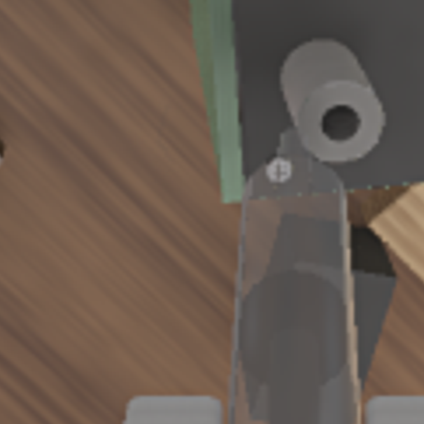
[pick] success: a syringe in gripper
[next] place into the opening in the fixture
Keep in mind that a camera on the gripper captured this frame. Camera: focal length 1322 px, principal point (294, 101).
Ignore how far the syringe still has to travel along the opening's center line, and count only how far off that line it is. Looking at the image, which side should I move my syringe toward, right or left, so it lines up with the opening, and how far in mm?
Right, 7.1 mm
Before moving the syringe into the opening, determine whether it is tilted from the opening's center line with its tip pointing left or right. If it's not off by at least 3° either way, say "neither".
right
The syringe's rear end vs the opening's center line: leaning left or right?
left
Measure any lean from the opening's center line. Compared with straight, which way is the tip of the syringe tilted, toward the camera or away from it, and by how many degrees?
Toward the camera, 3.7°
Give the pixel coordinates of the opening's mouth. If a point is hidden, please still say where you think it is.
(340, 123)
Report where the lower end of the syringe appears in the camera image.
(294, 139)
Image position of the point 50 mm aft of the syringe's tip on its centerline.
(294, 355)
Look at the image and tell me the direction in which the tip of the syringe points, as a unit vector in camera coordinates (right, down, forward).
[0.00, -0.45, 0.89]
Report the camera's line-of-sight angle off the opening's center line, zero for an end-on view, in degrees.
23.3°
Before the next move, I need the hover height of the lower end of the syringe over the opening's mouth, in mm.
1.2 mm
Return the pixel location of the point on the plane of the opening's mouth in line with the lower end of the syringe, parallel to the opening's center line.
(293, 136)
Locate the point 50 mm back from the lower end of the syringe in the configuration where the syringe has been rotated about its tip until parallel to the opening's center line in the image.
(351, 310)
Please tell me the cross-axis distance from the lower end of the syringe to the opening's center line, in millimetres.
7.2 mm
